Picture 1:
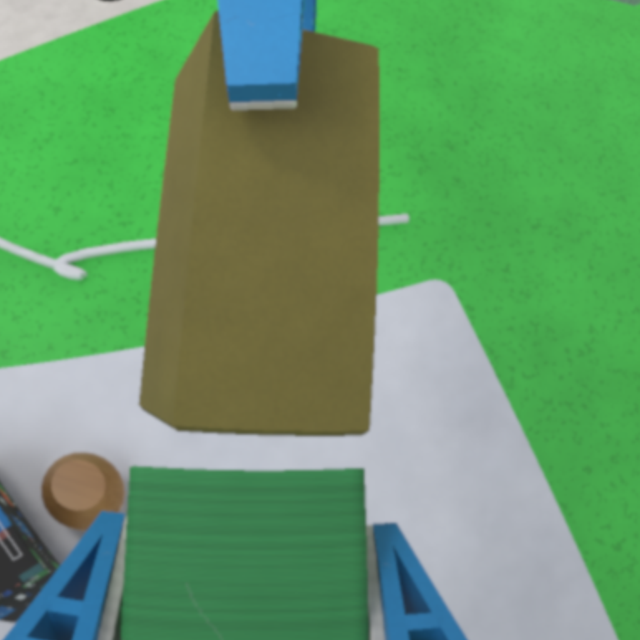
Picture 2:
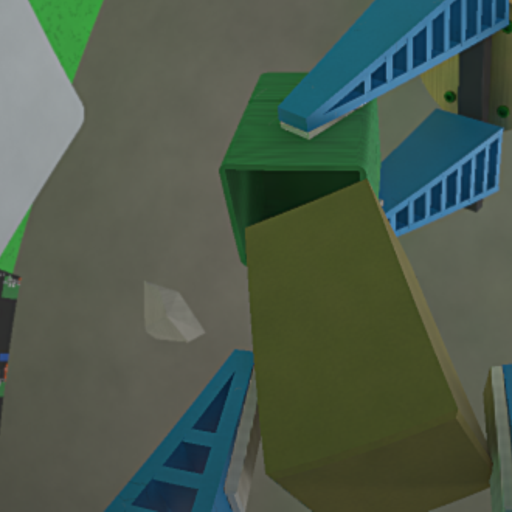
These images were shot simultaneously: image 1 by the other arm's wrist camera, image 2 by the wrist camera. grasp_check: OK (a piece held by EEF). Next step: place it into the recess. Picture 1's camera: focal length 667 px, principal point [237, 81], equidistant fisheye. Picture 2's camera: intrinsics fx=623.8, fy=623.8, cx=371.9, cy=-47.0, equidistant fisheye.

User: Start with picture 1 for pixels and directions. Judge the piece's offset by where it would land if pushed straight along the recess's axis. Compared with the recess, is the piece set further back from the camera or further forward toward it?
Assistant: Further forward
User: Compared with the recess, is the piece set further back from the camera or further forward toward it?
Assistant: Further forward
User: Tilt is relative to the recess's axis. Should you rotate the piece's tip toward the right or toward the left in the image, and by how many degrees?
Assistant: Toward the right, 4°
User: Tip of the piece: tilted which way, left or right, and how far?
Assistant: 4° to the left
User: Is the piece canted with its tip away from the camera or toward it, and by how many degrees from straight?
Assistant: Tip away from the camera, 15°
